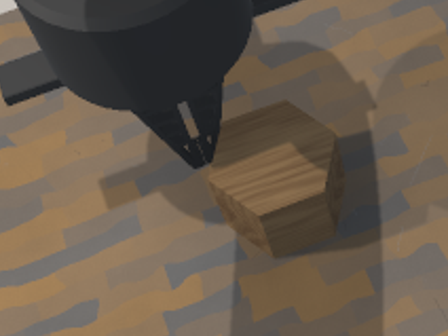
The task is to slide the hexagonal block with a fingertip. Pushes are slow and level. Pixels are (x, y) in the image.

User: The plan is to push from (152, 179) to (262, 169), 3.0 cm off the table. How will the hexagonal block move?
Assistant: It slides along with almost no turn.
